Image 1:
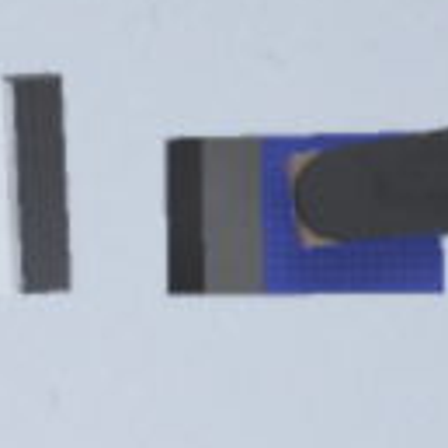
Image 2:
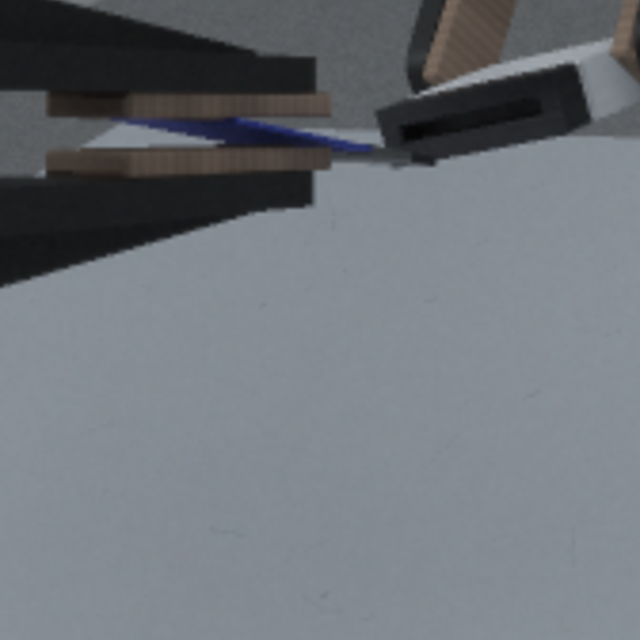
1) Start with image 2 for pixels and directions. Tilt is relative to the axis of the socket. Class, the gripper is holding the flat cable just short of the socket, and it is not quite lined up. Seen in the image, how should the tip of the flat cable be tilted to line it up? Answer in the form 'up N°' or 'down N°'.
up 21.5°
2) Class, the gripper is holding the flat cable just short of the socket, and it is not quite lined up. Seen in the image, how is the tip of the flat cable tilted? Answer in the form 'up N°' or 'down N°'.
down 21.5°
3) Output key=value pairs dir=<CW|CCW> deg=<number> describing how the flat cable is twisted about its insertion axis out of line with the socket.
dir=CW deg=11.2
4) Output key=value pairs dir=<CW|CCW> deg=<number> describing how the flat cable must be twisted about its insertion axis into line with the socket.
dir=CCW deg=11.2
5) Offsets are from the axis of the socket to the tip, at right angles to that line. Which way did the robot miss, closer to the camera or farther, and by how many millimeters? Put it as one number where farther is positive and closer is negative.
+4.7 mm
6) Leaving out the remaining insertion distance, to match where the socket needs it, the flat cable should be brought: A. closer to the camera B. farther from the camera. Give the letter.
A
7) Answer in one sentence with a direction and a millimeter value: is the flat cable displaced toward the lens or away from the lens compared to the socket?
It is displaced 4.7 mm away from the lens.
